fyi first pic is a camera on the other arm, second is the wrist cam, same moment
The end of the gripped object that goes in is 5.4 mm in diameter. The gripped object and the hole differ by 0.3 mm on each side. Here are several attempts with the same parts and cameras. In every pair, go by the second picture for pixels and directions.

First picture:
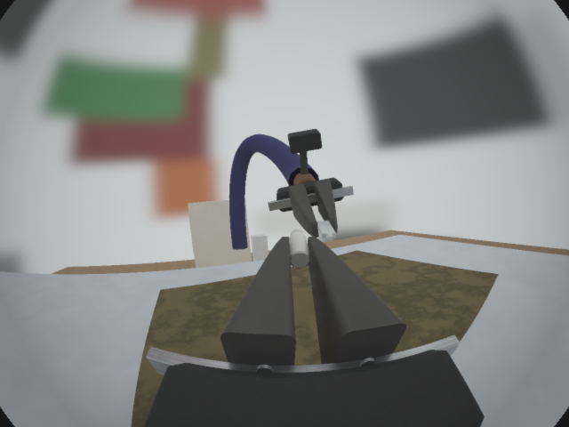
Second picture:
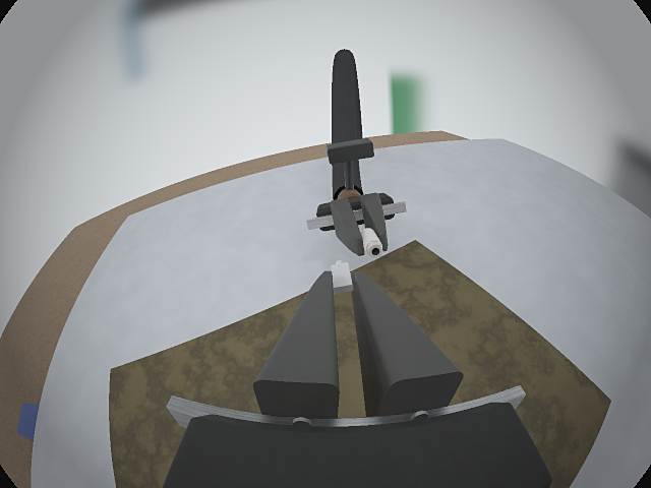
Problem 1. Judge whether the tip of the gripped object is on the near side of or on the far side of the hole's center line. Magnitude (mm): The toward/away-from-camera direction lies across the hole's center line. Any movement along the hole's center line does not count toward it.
0.4 mm to the far side
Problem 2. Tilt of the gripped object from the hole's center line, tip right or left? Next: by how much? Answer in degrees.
1° left
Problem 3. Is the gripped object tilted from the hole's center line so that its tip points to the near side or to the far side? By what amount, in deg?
1° to the near side
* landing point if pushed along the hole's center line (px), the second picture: (339, 262)
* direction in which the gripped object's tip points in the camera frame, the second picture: [-0.01, -0.35, 0.93]

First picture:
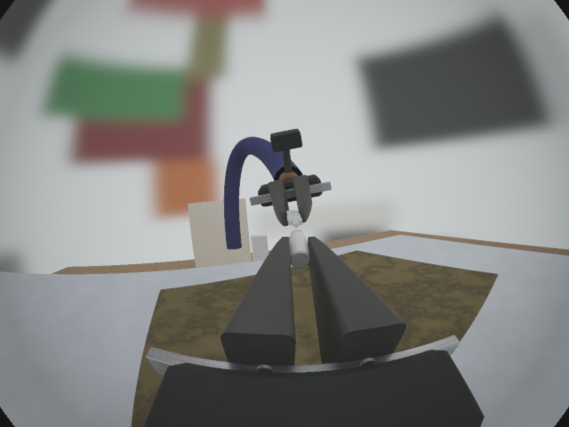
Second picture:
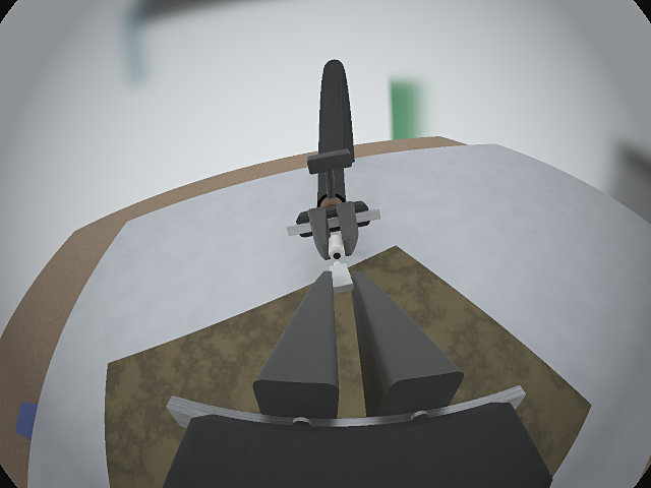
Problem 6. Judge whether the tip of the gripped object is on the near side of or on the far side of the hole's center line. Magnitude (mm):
1.0 mm to the near side
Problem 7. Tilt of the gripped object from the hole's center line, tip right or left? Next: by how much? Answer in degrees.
4° left
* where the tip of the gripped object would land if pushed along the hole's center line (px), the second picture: (336, 254)
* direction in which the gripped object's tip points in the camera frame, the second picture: [-0.07, -0.32, 0.95]

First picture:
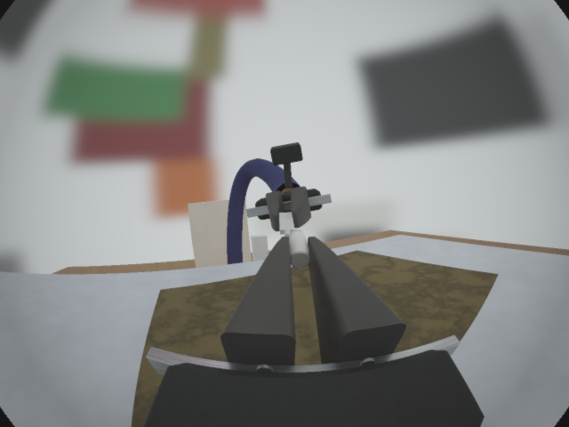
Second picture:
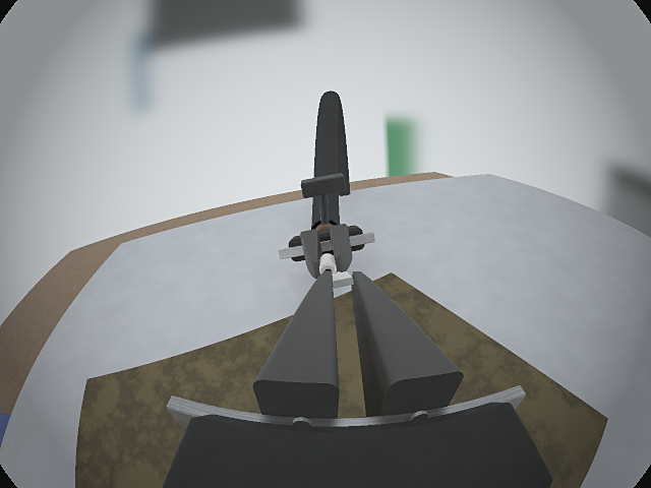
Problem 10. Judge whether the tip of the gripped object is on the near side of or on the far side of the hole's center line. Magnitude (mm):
2.0 mm to the far side
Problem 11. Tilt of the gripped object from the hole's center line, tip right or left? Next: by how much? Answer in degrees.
2° left
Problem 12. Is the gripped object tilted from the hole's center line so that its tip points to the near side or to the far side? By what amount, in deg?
10° to the far side
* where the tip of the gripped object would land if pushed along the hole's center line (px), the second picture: (338, 273)
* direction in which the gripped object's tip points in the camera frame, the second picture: [-0.02, 0.00, 1.00]

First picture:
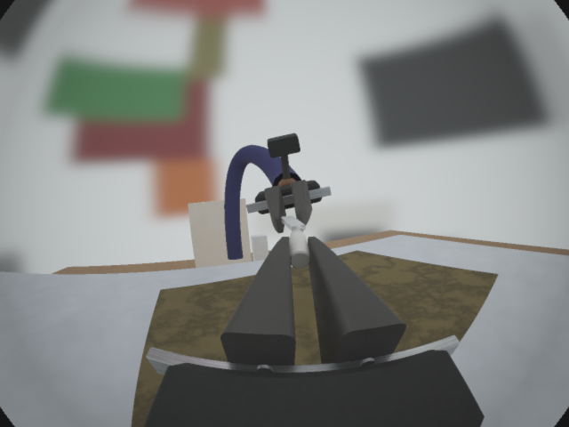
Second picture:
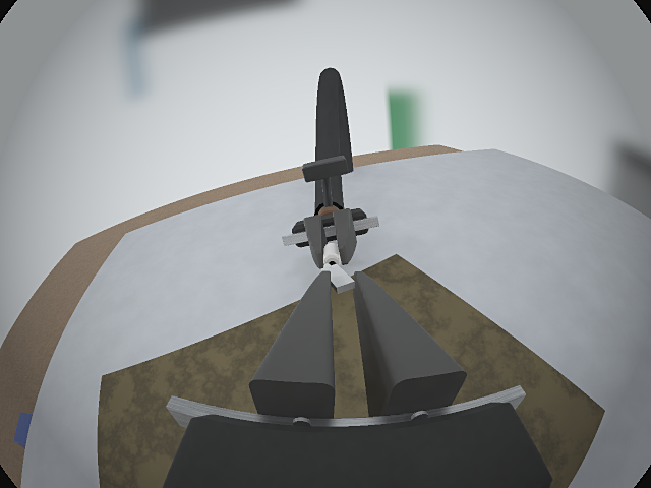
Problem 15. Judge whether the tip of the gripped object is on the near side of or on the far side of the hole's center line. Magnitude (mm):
1.1 mm to the near side
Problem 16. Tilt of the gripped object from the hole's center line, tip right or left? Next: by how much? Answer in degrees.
19° left
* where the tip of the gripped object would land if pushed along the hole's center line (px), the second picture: (326, 263)
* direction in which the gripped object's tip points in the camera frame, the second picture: [-0.31, -0.26, 0.91]

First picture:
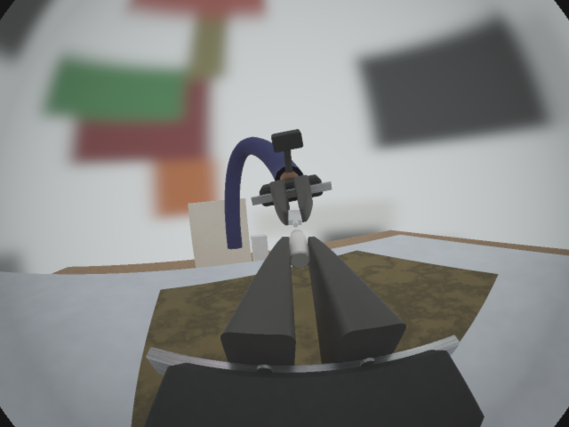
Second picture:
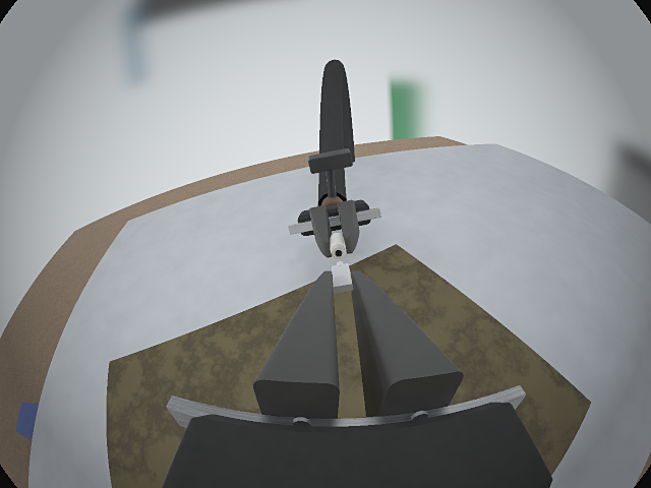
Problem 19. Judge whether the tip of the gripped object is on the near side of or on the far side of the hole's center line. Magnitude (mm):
0.0 mm
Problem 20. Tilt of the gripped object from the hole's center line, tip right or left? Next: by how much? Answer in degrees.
0°
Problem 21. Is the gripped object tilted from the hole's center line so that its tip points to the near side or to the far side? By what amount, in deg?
0°
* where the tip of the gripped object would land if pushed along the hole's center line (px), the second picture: (338, 253)
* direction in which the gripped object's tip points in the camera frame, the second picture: [0.01, -0.32, 0.95]
